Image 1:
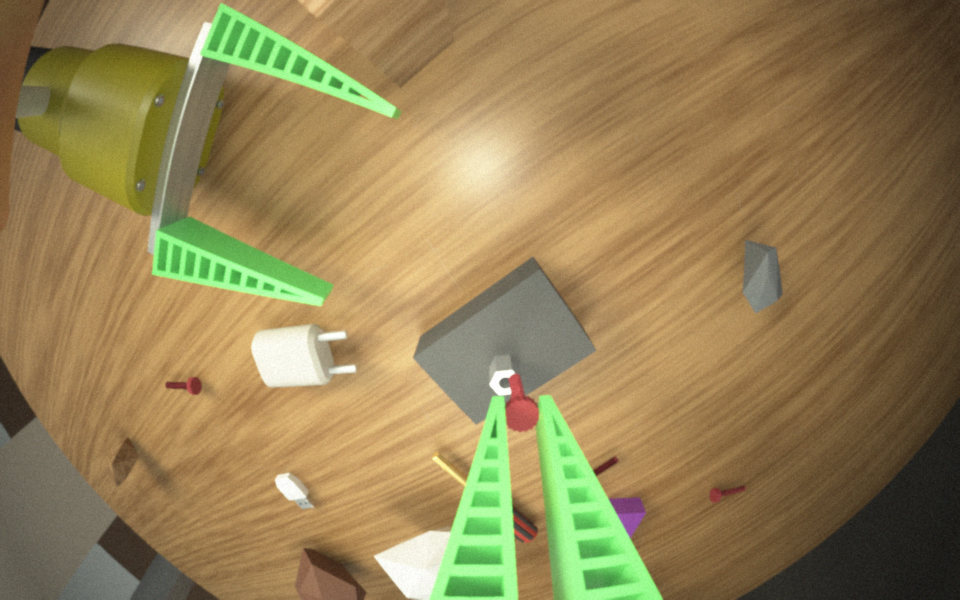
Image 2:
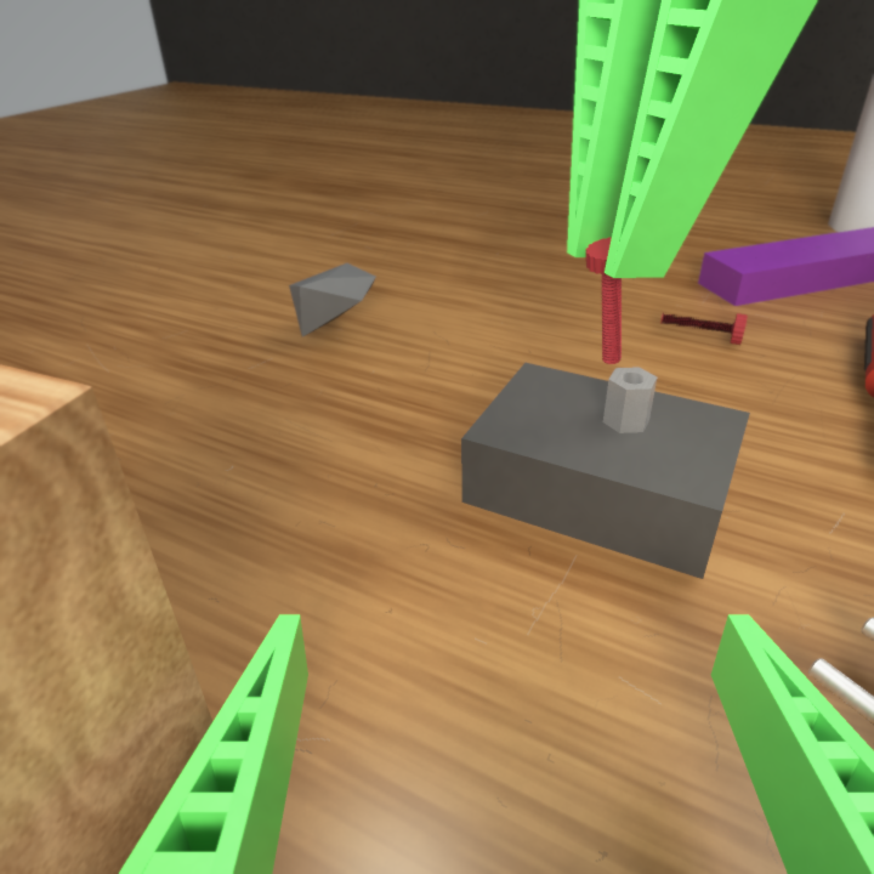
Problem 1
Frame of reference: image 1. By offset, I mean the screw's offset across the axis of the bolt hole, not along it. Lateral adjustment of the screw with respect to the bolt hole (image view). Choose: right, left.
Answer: Left
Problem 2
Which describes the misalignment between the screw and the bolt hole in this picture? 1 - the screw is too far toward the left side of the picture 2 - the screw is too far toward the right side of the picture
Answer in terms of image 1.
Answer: 2
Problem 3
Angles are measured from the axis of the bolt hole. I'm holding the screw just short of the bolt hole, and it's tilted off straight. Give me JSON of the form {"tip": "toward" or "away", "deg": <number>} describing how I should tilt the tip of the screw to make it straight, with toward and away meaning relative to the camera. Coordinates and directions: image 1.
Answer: {"tip": "toward", "deg": 9}
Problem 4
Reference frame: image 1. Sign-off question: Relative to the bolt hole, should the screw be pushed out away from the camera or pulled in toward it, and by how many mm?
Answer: Out away from the camera, 5 mm
